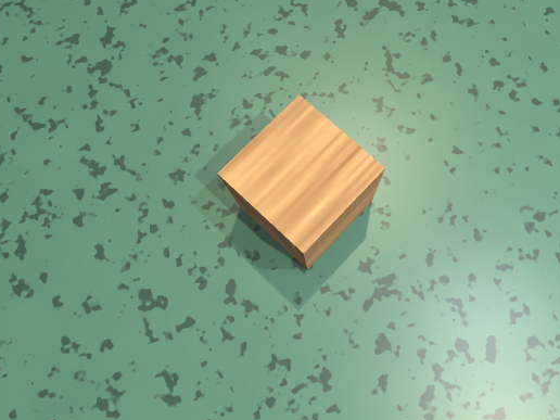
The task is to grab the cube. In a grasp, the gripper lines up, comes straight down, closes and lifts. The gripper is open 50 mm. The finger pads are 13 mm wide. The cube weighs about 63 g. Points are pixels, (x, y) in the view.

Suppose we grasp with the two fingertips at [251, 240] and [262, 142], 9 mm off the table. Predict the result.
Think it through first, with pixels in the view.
Way in: clear.
The fingers overlap it by 38 mm from their tips.
They meet a corner or a slope.
That's too steep for friction to hold.
Answer: It slips out as the fingers close.
